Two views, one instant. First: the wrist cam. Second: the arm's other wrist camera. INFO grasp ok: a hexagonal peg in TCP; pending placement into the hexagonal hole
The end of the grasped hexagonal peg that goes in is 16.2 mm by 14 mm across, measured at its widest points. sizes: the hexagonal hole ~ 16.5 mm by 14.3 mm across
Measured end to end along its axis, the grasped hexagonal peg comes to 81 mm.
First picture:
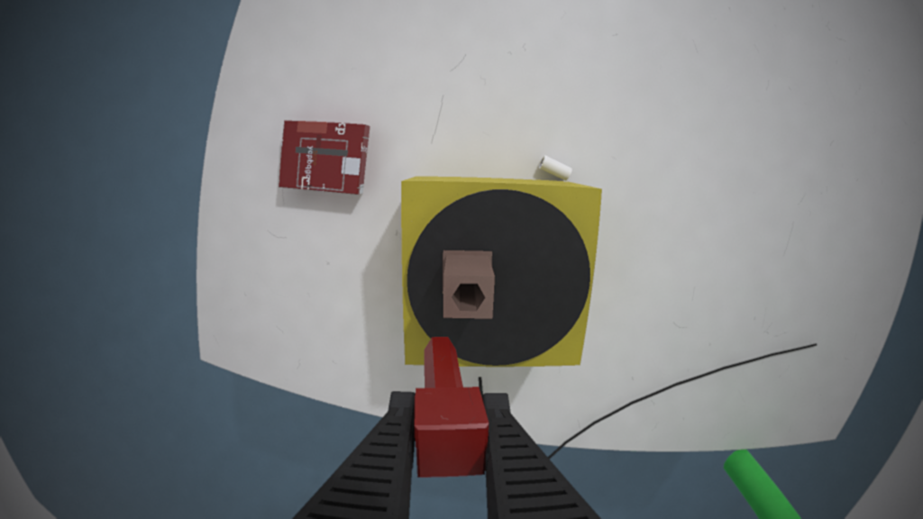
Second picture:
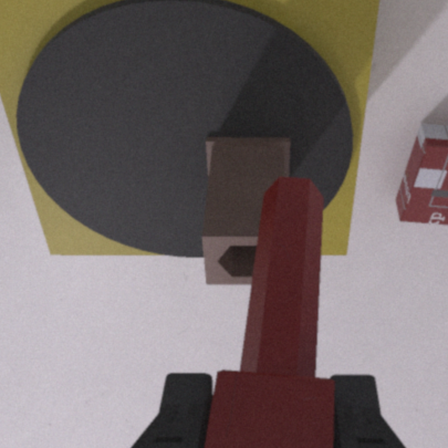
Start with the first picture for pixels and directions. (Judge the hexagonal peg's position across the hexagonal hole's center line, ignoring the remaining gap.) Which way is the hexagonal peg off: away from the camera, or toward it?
away
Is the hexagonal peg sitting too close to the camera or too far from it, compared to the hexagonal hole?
Too far
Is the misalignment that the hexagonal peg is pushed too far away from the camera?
Yes
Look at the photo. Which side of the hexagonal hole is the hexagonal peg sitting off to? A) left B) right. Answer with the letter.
A
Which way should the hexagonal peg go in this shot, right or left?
It should go right.
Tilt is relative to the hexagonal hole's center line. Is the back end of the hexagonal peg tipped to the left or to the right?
right
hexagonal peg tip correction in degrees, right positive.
5
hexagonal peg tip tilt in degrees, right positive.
-5
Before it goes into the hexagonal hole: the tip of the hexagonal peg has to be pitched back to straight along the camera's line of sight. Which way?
Toward the lens
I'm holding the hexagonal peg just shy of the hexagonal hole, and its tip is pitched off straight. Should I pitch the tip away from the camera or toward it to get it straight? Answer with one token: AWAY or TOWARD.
TOWARD
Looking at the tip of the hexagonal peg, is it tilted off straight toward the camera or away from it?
Away
